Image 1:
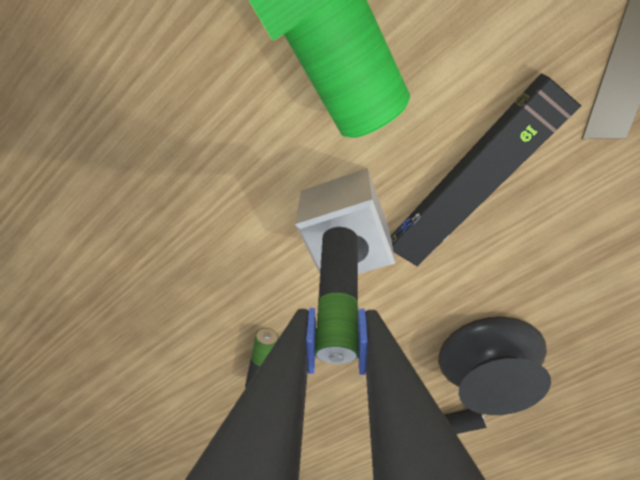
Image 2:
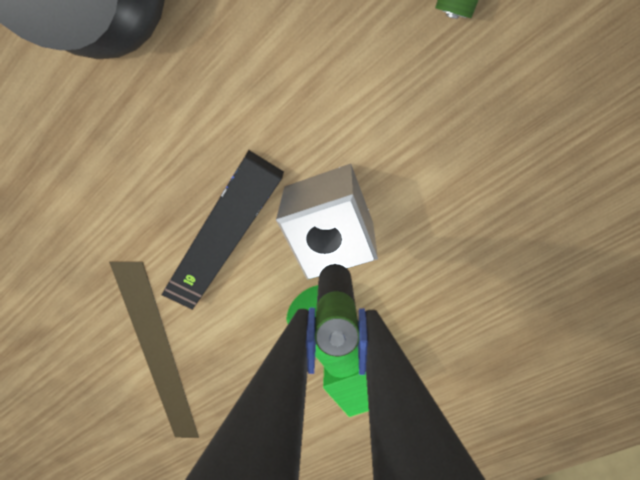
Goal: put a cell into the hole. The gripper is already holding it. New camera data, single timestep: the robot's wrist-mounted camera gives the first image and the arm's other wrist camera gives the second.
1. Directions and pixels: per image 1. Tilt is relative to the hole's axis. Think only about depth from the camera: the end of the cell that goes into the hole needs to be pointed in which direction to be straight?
Away from the camera
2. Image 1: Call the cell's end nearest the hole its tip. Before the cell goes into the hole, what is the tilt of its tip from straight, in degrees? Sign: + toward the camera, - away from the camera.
+17°
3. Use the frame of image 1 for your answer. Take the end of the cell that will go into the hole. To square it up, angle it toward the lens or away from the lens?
Away from the lens
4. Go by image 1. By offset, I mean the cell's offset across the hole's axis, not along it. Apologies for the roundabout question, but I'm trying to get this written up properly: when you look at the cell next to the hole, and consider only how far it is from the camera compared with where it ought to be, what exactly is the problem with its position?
It's too close to the camera
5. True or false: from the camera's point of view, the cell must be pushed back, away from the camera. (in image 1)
True
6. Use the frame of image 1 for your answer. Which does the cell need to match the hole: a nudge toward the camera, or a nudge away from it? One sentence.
It needs a nudge away from the camera.
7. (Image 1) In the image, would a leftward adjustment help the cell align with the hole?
No
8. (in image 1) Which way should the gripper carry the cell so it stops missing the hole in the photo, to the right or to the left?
It should carry it to the right.
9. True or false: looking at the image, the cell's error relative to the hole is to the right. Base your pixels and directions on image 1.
False
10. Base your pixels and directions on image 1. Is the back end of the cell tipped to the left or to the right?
left
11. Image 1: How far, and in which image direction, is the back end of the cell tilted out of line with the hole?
2° to the left
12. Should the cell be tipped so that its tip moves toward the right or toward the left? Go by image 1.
Its tip should move toward the left.
